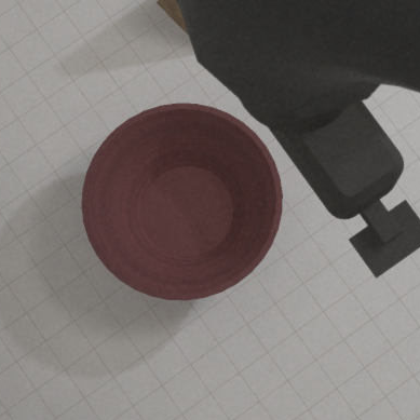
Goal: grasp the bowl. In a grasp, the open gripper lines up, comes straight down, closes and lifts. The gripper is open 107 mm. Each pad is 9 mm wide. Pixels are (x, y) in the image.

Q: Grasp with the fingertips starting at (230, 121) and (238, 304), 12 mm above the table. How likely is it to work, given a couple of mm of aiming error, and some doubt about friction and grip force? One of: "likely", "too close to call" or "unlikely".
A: too close to call
